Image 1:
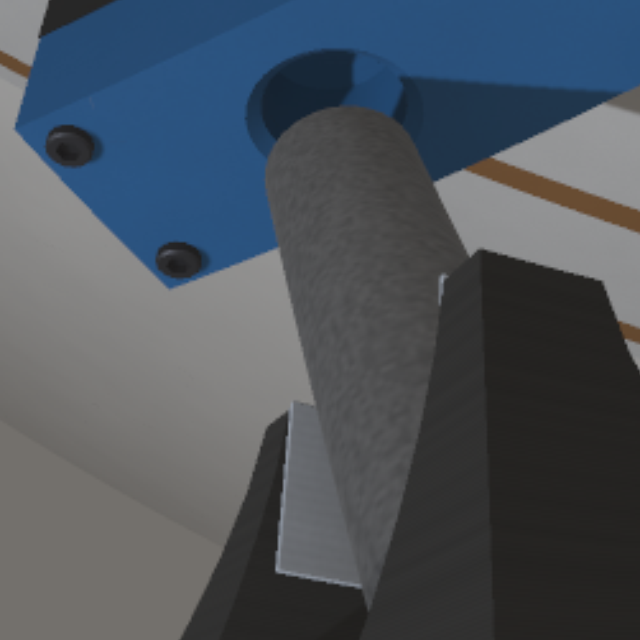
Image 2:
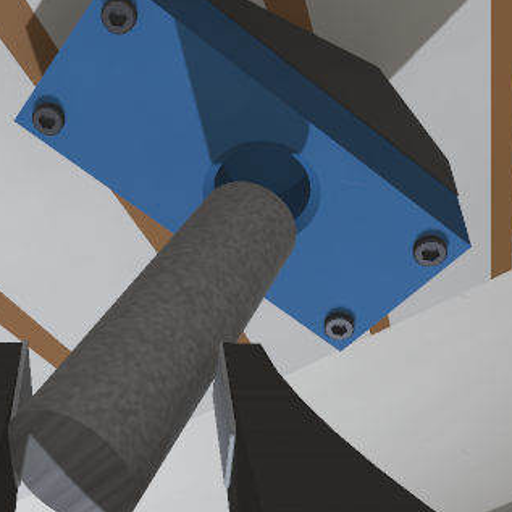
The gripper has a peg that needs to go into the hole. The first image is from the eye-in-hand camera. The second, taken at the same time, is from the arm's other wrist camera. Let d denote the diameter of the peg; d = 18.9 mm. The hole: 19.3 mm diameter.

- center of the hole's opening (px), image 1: [334, 117]
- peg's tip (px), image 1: [342, 174]
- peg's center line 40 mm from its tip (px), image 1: [415, 378]
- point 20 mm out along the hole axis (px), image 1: [341, 226]
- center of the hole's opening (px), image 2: [260, 194]
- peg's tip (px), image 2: [247, 227]
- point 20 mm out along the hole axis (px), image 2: [253, 248]
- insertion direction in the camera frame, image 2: [0.20, -0.55, 0.81]
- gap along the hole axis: 13 mm
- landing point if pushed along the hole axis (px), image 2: [252, 195]
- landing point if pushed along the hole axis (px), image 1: [338, 108]
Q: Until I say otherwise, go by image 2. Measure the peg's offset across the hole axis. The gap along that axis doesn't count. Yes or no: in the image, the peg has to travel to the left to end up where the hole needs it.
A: No
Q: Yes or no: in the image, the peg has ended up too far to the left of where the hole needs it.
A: Yes
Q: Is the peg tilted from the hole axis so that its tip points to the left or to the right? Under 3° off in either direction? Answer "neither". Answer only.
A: right
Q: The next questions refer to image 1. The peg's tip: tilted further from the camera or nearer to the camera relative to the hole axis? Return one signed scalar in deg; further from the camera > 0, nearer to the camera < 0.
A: +13
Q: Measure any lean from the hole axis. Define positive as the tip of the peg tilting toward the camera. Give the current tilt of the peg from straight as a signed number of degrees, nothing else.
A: -13
